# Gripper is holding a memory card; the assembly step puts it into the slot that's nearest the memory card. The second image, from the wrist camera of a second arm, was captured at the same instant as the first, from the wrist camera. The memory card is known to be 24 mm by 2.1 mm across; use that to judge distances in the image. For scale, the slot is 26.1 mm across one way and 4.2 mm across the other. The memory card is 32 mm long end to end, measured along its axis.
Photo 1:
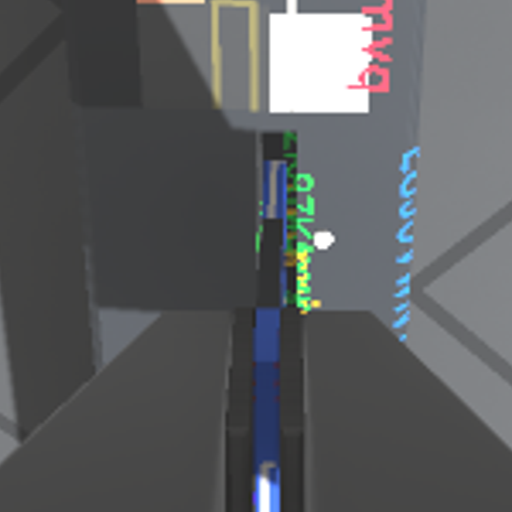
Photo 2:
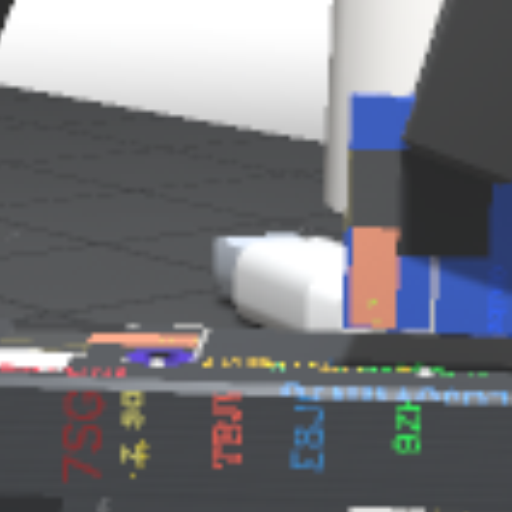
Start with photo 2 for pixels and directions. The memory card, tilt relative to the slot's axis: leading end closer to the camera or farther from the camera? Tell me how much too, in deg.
0°
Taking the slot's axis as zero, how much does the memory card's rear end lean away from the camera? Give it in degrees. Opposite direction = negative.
0
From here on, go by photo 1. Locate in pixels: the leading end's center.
(275, 257)
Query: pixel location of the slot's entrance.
(277, 237)
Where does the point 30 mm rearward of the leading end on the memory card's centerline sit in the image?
(266, 449)
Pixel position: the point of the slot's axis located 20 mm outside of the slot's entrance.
(270, 354)
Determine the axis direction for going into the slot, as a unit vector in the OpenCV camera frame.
[0.02, -0.66, 0.75]
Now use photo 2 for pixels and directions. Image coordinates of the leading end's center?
(431, 332)
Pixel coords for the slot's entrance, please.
(425, 366)
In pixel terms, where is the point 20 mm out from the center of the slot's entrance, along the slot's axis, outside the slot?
(430, 219)
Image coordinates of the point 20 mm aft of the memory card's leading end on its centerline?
(437, 185)
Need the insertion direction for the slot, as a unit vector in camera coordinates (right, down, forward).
[-0.04, 1.00, 0.07]
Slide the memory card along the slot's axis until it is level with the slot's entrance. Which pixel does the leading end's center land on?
(429, 366)
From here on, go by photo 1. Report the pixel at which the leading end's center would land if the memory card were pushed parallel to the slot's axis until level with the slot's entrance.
(277, 231)
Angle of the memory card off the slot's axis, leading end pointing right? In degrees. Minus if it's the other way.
0
